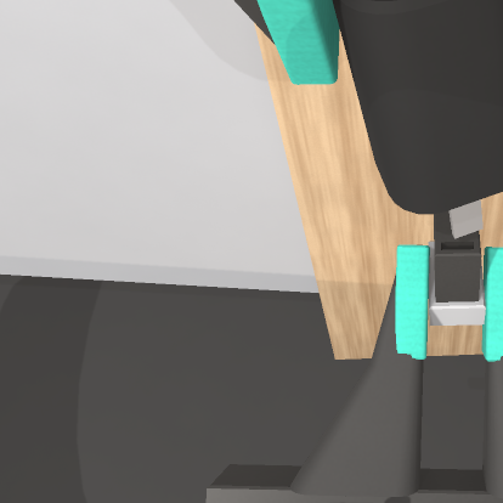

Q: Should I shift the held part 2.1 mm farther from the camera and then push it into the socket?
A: No. Tilt the held part's rear end 5° right and 5° farther from the camera, pivoting on its leading end. Turn it 19° clockwise, as seen from its rear end. Then make that move, and guide it straight in.

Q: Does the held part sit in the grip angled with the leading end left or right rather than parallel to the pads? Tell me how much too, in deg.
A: right, 6°

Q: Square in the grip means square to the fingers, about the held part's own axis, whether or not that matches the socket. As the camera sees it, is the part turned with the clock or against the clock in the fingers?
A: against

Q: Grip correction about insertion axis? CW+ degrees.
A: +19°

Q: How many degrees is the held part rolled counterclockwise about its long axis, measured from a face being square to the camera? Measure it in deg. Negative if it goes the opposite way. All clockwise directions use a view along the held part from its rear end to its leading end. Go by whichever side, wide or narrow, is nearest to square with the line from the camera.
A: 15
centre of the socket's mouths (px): x=456, y=224
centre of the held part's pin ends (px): x=456, y=210
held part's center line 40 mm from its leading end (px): x=436, y=55
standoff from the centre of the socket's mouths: 6.3 mm
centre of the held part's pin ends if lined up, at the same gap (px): x=456, y=204
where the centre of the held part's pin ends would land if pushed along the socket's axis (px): x=456, y=231
